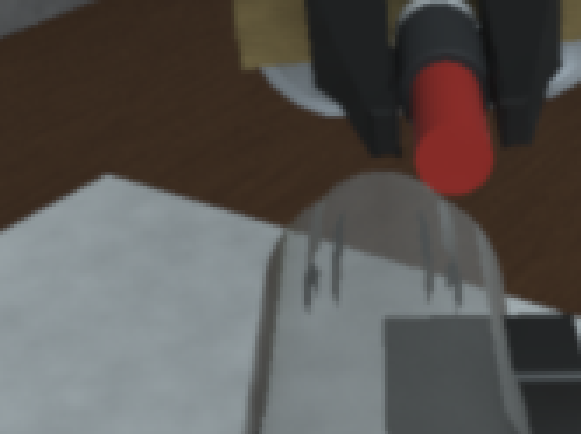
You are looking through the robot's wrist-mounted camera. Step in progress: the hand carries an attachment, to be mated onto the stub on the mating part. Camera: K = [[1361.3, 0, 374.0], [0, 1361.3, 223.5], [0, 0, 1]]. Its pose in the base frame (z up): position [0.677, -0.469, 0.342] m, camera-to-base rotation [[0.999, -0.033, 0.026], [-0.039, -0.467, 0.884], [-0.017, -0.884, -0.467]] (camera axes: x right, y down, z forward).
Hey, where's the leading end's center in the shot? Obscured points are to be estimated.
(381, 237)
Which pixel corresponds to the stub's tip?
(454, 159)
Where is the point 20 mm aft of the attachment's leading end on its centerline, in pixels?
(383, 306)
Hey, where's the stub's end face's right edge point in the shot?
(493, 156)
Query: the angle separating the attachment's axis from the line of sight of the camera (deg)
26.9
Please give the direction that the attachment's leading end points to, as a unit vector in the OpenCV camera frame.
[0.00, -0.44, 0.90]
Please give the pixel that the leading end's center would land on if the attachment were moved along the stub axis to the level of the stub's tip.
(380, 156)
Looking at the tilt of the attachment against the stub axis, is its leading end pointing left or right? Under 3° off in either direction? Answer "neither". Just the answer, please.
neither
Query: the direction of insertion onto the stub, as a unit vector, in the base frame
[0.03, 1.00, -0.03]
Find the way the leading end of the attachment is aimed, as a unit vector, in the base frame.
[0.03, 1.00, -0.03]
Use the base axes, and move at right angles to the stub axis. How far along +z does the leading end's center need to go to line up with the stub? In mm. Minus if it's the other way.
-0.7
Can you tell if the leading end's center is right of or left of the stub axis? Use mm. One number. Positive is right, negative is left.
-12.0
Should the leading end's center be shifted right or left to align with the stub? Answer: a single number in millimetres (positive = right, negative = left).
12.0
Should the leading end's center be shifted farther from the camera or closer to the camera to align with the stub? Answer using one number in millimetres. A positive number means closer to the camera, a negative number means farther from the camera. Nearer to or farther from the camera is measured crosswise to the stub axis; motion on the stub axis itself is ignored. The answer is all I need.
-1.6
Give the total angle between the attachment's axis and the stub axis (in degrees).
0.0
